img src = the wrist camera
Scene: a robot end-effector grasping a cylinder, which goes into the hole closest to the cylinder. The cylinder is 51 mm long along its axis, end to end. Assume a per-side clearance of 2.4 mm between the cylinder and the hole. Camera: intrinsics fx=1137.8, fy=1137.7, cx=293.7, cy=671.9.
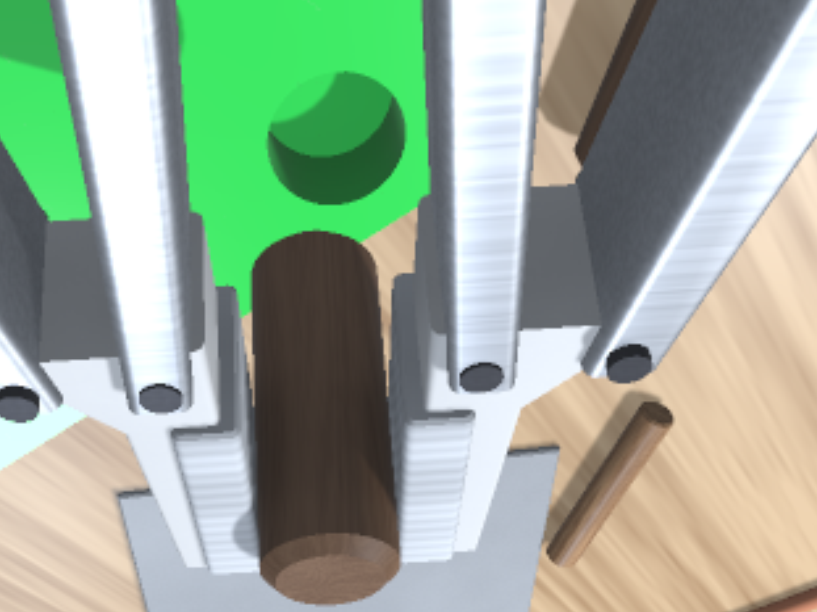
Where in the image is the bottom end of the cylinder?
(313,266)
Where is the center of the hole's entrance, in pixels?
(336,141)
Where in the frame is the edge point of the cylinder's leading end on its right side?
(362,259)
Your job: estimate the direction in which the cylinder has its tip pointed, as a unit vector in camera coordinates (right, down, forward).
[-0.04, -0.93, 0.37]
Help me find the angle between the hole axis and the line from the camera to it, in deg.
31
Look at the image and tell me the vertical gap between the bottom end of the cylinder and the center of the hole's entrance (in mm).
36.1
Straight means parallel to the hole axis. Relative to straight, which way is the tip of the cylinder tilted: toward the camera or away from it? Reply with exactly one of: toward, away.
toward
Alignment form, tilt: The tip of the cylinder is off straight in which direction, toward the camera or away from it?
The tip is off straight by 12° toward the camera.
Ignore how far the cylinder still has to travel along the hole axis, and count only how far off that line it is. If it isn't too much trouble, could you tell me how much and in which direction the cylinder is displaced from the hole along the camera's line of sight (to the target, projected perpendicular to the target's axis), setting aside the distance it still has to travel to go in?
3.6 mm toward the camera
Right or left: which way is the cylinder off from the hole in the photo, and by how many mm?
Left, 7.2 mm
